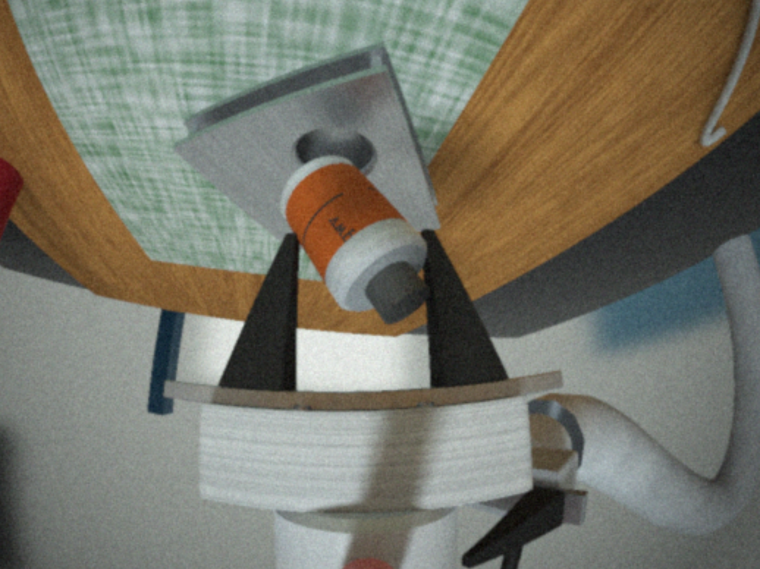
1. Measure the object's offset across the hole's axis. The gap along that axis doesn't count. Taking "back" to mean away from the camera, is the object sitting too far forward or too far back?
too far forward
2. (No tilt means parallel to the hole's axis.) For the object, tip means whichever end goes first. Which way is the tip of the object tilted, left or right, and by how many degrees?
Left, 30 degrees
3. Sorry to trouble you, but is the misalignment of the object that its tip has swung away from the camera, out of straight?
Yes
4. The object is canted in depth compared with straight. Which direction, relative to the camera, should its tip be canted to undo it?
Toward the camera
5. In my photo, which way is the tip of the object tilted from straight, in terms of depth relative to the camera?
Away from the camera
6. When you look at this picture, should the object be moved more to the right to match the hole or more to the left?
right
